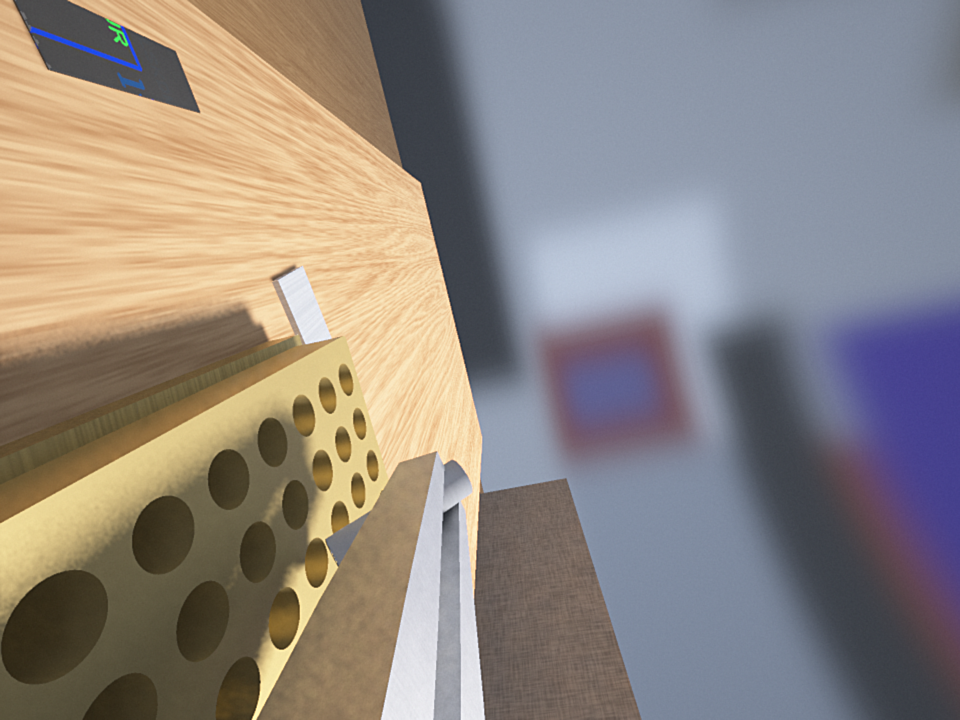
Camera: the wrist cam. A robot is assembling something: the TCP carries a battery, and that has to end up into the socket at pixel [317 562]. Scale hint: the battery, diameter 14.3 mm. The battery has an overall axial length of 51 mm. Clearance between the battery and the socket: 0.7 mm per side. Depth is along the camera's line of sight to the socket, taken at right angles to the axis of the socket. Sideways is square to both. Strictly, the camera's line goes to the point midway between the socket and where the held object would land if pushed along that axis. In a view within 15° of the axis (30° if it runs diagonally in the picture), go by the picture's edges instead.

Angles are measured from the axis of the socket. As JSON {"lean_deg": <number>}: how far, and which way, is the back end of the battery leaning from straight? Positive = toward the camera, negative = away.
{"lean_deg": -25.2}
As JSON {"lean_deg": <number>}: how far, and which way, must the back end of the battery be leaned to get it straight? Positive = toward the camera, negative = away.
{"lean_deg": 25.2}
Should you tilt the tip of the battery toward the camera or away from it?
away
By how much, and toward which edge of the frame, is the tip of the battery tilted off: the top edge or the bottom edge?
24.9° toward the bottom edge
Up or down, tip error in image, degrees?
Down 24.9°
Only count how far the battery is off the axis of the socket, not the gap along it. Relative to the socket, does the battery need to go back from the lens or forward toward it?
Back from the lens, 8 mm.
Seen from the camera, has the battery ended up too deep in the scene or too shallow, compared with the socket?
Too shallow
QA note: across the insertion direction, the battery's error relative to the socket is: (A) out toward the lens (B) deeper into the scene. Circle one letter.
A
